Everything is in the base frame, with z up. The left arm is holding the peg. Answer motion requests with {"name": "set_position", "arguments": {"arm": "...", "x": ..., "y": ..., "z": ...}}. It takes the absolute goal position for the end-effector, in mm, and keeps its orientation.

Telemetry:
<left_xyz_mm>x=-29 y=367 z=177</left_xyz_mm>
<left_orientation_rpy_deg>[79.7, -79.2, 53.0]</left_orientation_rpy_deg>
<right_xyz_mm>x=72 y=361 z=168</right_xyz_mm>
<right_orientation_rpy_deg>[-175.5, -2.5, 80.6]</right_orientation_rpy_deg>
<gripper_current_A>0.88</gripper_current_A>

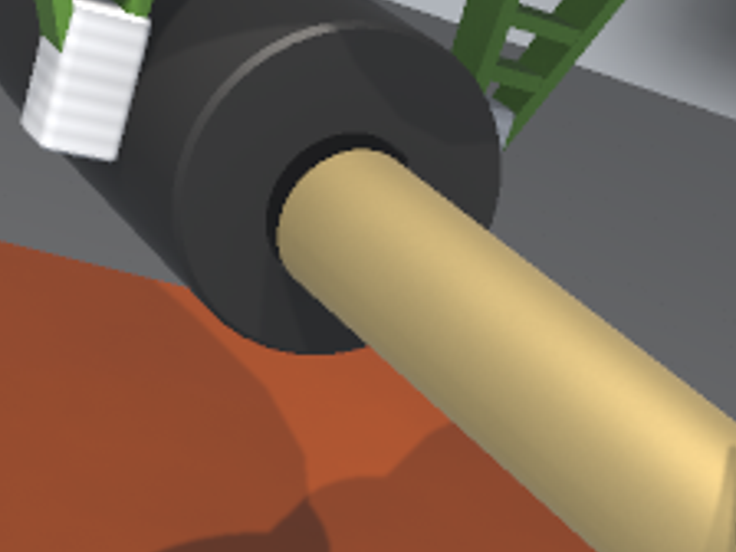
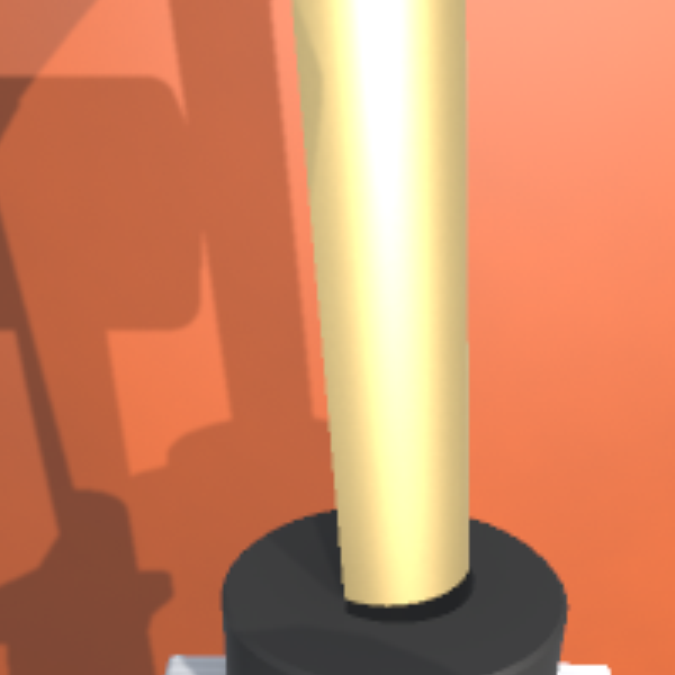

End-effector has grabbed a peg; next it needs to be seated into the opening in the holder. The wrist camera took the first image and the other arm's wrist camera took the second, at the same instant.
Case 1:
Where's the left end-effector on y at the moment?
367 mm
